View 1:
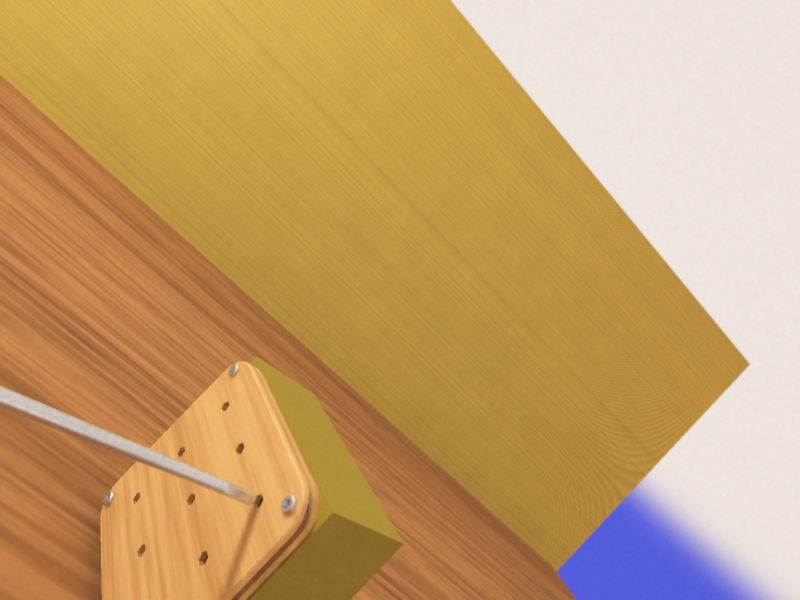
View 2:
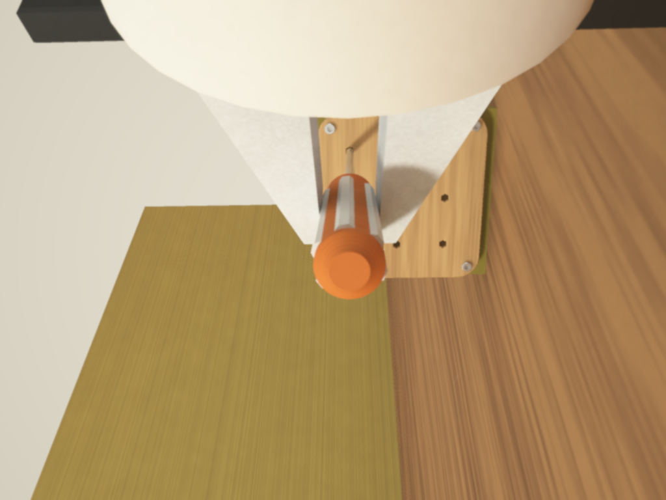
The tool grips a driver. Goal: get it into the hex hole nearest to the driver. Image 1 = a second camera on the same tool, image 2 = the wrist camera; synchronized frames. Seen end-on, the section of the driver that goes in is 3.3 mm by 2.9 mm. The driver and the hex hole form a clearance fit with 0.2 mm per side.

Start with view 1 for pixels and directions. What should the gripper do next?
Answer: It's lined up and straight, so slide it straight in.
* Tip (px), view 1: (252, 499)
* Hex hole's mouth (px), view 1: (257, 501)
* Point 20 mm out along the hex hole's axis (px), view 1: (196, 476)
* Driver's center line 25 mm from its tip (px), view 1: (173, 467)
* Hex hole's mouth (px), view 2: (349, 150)
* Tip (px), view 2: (350, 151)
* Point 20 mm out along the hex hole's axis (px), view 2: (350, 159)
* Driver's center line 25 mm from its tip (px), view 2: (349, 161)
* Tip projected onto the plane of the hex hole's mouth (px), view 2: (349, 151)
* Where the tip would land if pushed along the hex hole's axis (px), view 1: (257, 501)

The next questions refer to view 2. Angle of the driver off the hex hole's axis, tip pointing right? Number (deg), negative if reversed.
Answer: 0
